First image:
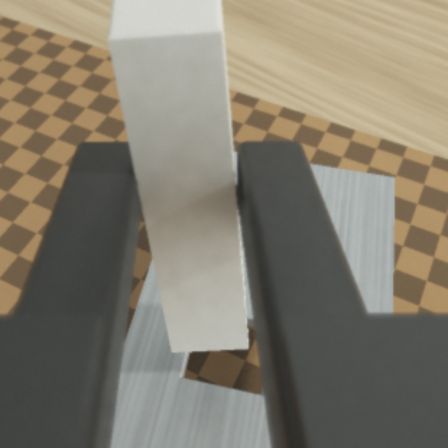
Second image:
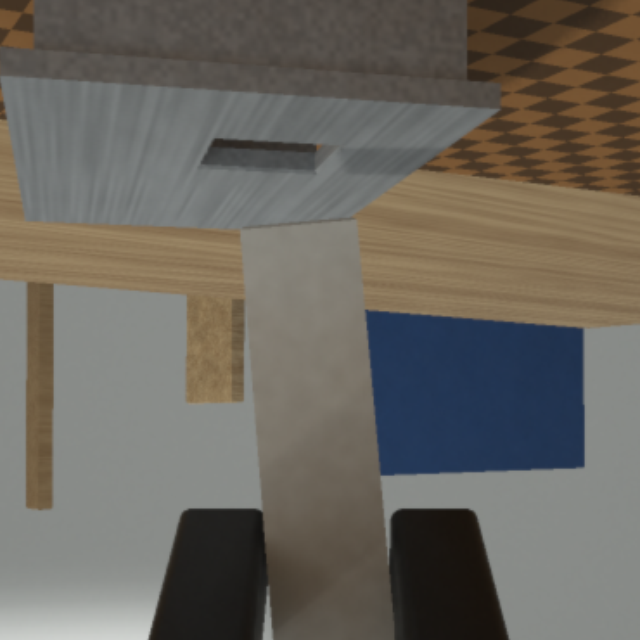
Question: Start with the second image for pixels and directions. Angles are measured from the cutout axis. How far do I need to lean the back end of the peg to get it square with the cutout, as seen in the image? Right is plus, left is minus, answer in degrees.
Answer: -5°
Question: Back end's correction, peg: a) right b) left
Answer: b
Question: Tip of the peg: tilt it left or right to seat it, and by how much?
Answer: Right by 5°
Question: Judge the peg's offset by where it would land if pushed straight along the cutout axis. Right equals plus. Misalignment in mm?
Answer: 4.3 mm
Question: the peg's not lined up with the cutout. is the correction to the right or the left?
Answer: to the left
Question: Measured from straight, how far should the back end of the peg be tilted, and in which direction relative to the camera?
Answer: 5°, away from the camera
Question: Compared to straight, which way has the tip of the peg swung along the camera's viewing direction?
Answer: Away from the camera
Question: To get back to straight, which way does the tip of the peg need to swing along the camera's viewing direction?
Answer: Toward the camera
